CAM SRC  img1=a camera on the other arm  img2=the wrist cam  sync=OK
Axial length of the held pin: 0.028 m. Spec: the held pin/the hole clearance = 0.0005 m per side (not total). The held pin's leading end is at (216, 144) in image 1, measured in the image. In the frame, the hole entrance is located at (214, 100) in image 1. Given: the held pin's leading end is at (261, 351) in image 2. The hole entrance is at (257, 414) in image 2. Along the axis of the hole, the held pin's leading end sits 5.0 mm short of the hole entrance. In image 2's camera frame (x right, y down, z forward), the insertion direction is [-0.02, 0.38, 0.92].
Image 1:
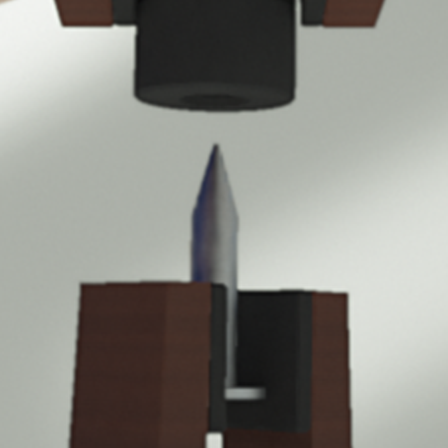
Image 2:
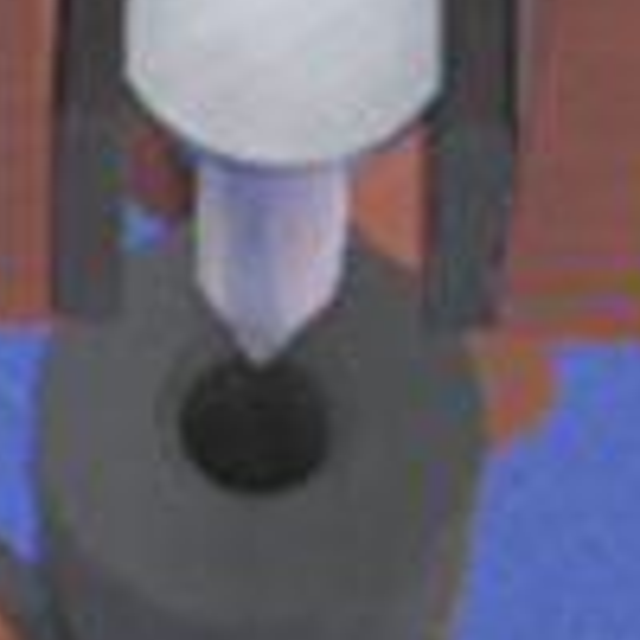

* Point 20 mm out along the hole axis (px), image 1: (210, 277)
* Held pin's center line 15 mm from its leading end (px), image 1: (213, 278)
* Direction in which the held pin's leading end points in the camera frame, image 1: [0.02, -0.99, 0.17]
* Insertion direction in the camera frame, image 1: [0.02, -0.99, 0.17]
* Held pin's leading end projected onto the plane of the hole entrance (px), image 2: (258, 404)
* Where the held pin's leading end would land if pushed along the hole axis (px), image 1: (217, 100)
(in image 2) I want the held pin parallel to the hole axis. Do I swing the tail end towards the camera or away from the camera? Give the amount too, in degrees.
0°
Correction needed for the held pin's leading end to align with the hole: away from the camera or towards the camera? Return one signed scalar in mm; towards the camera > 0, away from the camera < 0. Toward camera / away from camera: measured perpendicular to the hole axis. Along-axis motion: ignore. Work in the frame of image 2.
0.5
